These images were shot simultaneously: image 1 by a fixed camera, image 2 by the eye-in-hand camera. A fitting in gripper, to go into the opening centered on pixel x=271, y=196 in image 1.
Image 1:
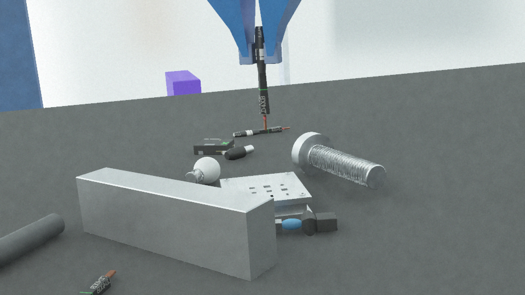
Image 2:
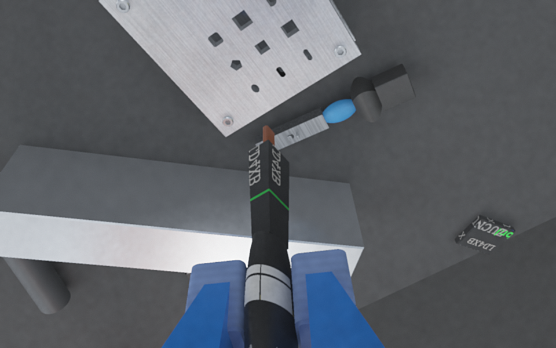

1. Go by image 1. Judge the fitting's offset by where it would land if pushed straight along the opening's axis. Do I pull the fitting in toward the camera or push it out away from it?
Pull it in toward the camera, 8.2 mm.
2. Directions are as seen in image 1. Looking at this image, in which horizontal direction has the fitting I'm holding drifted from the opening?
To the left.
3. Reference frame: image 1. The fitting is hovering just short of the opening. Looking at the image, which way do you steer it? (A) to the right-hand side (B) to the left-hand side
A
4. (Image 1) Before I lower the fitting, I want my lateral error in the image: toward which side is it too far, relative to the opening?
The left.
